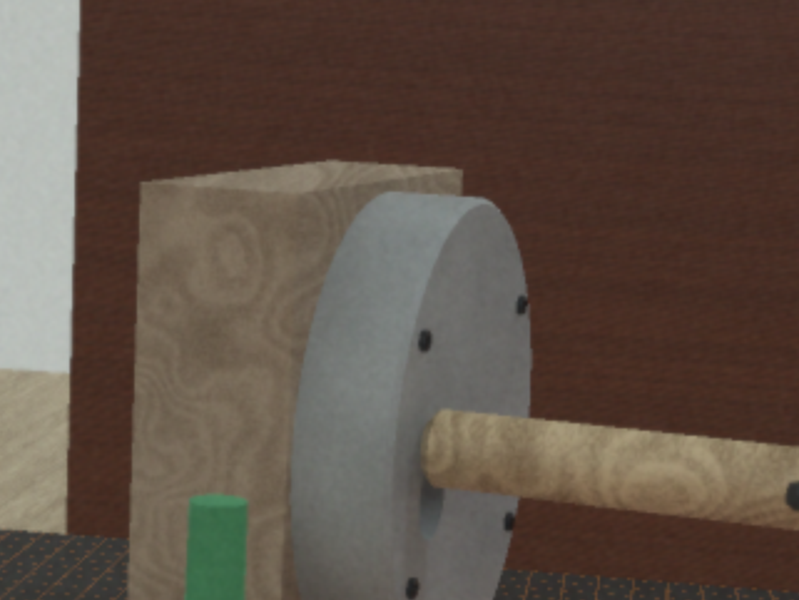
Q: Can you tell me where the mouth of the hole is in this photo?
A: [432, 498]

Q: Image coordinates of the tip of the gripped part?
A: [429, 446]

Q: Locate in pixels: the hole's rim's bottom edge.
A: [427, 539]

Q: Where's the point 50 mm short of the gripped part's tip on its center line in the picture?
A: [681, 475]

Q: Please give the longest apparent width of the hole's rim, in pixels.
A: 83 px

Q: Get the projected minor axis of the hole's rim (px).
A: 24 px

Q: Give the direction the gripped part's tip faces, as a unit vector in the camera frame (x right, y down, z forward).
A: [-0.93, -0.10, 0.35]

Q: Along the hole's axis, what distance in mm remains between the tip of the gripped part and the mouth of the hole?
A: 1.1 mm

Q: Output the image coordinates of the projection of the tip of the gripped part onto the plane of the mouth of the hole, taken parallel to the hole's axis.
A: [423, 446]

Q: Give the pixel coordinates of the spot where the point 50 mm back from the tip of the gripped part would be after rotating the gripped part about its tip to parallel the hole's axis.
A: [681, 474]

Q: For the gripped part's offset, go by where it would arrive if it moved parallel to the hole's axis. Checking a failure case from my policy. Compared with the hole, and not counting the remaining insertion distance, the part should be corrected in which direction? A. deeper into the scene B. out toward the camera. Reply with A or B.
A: A

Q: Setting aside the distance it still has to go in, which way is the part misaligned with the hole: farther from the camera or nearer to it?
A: Nearer

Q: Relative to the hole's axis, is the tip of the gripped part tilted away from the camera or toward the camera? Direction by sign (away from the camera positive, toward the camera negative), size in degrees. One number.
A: -1
